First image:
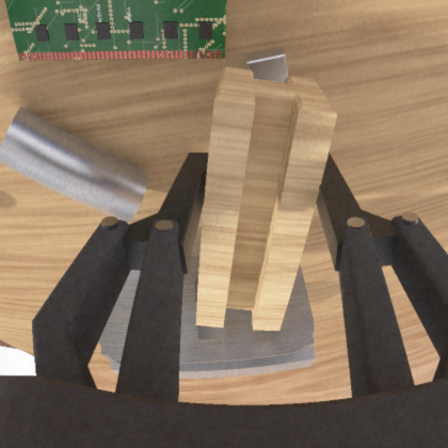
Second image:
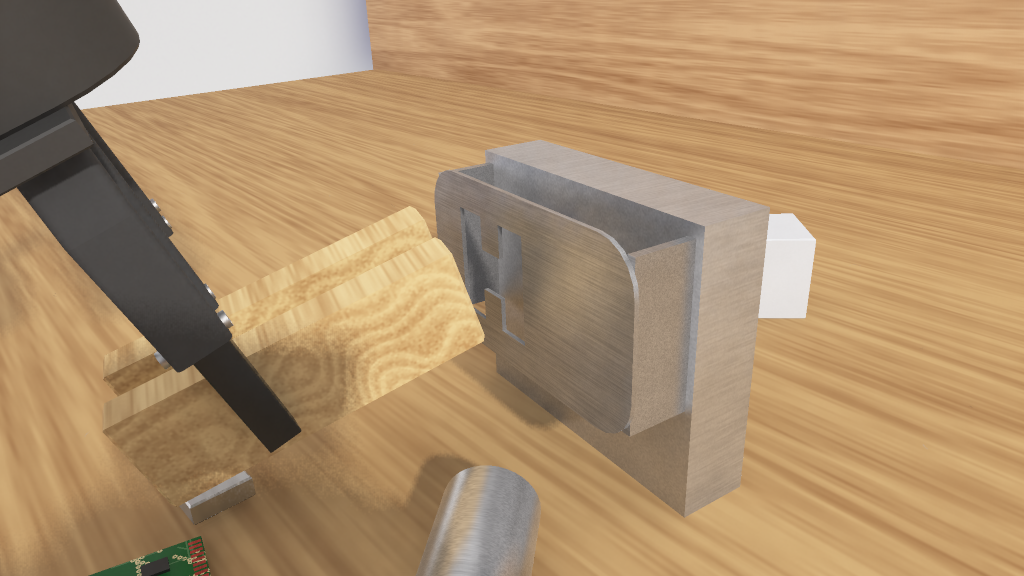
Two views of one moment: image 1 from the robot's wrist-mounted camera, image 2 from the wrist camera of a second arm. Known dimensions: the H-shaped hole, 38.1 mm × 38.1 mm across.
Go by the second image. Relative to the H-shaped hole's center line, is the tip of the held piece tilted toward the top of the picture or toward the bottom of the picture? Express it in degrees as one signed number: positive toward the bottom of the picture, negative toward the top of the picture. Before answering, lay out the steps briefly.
Tip at (449, 270)
50 mm back along its center line: (309, 343)
If it were straight, that would be at (300, 311)
The difference has a component of 33.1 px toward the bottom of the picture
At about 3.28 px/mm, that's 33.1 / 3.28 = 10.1 mm
Its rear end leans asin(10.1 / 50) = 12° that way, so its tip points toward the top of the picture
So: -12

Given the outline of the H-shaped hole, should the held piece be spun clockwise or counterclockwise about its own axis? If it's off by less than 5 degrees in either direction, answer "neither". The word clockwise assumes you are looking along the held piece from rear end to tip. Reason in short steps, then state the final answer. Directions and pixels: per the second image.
Across its tip, its midline runs from (432, 229) to (465, 308)
Matched to the H-shaped hole, that would run from (430, 227) to (467, 311)
So it's rolled about 7° clockwise
So: Counterclockwise

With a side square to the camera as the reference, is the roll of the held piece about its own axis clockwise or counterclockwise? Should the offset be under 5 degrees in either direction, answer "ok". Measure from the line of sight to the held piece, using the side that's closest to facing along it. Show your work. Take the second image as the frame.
Across its tip, its midline runs from (432, 229) to (465, 308)
Square to the camera, that would run from (425, 224) to (473, 316)
So it's rolled about 35° clockwise
So: Clockwise

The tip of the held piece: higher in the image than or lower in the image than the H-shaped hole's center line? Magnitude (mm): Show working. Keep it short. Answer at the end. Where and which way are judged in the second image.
Tip at (449, 270), H-shaped hole at (491, 274)
Gap along the axis ≈ 14.3 mm
Pushed straight in, it lands at (486, 260)
Its miss has a component of 14.4 px toward the top of the picture
Scale that way ≈ 2.97 px/mm
Offset = 14.4 / 2.97 = 4.8 mm
So: 4.8 mm higher

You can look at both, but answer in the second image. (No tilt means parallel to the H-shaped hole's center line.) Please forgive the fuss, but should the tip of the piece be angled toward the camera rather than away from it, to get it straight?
No

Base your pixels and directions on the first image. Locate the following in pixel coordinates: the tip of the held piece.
(237, 300)

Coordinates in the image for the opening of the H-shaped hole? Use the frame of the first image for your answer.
(233, 303)

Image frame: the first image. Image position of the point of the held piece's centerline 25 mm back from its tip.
(243, 265)

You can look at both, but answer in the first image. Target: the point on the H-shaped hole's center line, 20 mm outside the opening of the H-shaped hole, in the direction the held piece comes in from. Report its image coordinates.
(230, 289)

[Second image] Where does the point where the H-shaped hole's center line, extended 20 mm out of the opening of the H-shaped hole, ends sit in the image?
(438, 289)

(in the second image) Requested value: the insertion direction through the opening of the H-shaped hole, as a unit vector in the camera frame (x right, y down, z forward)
[0.83, -0.25, 0.49]

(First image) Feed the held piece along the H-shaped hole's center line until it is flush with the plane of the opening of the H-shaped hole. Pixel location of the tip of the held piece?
(239, 310)

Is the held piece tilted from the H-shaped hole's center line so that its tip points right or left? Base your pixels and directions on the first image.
Left

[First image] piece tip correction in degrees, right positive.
11

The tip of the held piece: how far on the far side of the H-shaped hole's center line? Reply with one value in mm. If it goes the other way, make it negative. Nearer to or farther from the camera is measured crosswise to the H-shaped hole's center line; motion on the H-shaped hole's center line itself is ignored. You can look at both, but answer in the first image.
-4.3
